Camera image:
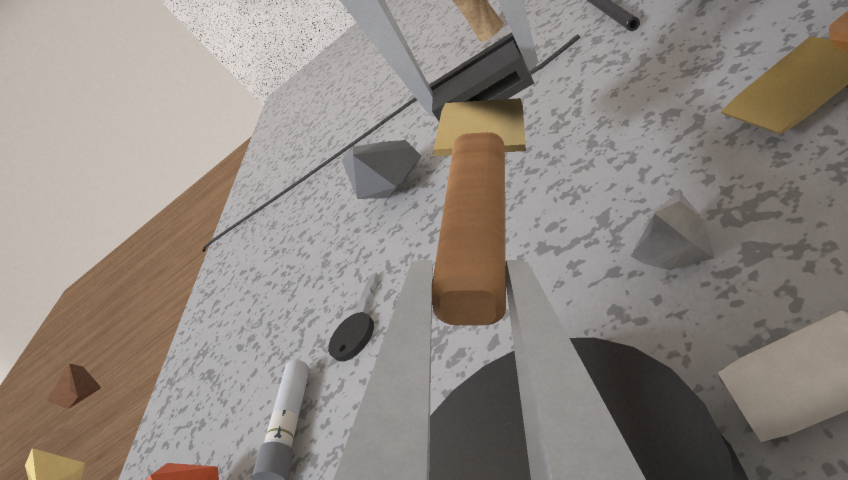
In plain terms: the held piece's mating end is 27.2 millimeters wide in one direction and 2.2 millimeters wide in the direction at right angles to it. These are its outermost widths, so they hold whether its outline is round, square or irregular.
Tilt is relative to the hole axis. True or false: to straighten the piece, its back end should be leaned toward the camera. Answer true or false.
true
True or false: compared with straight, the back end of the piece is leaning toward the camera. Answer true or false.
false
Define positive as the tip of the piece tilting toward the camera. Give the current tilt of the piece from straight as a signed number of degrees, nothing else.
1.7
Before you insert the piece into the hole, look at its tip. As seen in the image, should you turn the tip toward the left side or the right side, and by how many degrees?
The left side, 5.4 degrees
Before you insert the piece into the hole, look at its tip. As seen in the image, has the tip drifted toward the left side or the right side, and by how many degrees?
The right side, 5.4 degrees
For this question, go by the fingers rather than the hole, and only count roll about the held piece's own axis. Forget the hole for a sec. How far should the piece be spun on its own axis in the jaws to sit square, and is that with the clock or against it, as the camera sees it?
5.7 degrees with the clock
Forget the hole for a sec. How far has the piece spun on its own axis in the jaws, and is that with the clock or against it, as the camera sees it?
5.7 degrees against the clock
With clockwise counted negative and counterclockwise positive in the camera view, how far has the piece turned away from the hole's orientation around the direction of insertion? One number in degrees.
-26.6°
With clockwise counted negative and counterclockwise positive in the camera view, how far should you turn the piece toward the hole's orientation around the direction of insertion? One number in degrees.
+26.6°
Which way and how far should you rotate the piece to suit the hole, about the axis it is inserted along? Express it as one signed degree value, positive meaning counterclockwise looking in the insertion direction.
+26.6°
